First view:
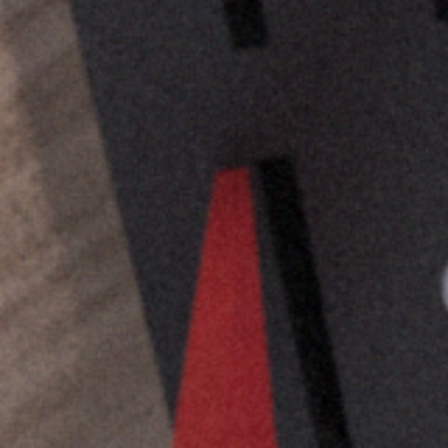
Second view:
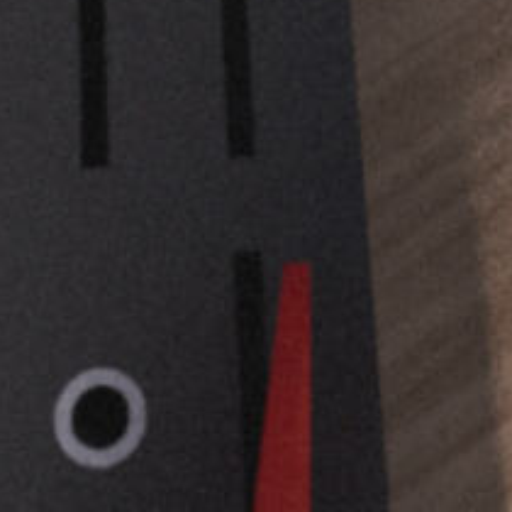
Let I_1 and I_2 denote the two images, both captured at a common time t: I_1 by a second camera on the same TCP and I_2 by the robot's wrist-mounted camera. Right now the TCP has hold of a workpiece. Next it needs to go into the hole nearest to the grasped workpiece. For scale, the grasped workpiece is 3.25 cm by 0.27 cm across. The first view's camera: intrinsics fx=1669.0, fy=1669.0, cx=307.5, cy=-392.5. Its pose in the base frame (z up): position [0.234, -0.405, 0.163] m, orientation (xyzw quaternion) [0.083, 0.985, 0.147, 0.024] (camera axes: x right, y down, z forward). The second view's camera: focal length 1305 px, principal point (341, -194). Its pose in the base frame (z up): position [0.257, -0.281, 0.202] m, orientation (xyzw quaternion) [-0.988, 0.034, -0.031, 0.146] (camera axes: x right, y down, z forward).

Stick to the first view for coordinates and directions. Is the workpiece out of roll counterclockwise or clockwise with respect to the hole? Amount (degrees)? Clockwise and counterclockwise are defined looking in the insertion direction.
clockwise, 3.9°
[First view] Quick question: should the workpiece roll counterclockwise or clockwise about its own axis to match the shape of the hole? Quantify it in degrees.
counterclockwise, 3.9°
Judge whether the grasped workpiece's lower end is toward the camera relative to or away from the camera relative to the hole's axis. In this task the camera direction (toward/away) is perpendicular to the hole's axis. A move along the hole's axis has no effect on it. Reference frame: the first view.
away
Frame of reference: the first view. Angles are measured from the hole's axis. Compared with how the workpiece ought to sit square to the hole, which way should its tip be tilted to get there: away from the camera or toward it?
Toward it
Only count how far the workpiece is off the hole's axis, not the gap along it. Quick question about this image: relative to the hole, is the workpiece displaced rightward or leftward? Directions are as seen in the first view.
It's displaced leftward.
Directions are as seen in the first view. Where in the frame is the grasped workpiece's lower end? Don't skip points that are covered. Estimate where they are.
(250, 355)
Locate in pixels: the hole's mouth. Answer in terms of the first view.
(306, 312)
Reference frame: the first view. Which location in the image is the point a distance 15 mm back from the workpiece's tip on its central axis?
(244, 441)
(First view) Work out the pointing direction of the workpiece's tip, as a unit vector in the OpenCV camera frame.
[0.00, 0.00, 1.00]
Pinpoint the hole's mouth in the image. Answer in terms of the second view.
(254, 403)
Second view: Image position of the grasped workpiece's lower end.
(297, 408)
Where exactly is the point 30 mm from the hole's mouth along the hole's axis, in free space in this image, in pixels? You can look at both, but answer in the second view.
(251, 450)
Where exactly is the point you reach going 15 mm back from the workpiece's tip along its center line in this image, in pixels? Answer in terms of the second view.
(292, 478)
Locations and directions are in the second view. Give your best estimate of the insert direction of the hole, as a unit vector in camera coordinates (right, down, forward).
[-0.05, 0.29, 0.96]
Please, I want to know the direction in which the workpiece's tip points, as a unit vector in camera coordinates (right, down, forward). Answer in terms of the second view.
[0.00, 0.00, 1.00]
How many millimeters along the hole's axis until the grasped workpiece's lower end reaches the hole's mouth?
4.9 mm
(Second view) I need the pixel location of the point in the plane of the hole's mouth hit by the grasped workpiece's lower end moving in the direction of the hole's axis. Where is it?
(296, 402)
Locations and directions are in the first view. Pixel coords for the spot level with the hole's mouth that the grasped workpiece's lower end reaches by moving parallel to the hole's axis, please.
(253, 316)
